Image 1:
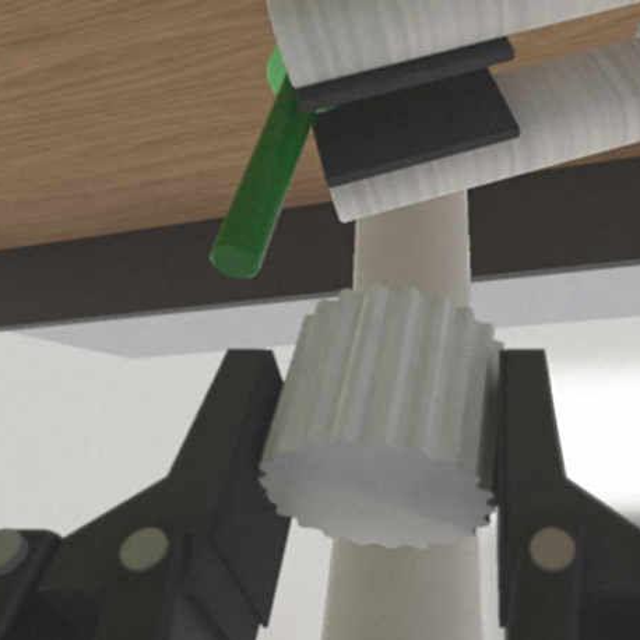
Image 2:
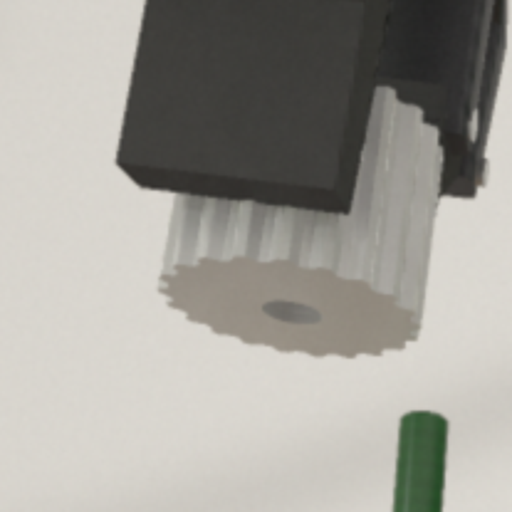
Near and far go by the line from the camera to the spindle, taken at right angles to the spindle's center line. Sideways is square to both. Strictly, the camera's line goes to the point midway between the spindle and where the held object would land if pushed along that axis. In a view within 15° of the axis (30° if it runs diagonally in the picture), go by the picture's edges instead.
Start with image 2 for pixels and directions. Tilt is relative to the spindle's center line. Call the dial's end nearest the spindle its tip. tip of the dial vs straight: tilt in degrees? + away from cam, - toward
+1.5°

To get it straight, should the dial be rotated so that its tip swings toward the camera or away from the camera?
Toward the camera

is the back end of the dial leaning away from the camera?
no

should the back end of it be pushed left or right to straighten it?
left

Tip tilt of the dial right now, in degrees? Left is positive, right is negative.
+2.3°

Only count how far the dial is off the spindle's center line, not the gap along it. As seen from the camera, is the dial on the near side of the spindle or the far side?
near

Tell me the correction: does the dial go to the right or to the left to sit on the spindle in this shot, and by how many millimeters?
To the right, 17.9 millimeters

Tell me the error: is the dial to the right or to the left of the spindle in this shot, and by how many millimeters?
To the left, 17.9 millimeters

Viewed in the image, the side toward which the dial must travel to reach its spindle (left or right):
Right
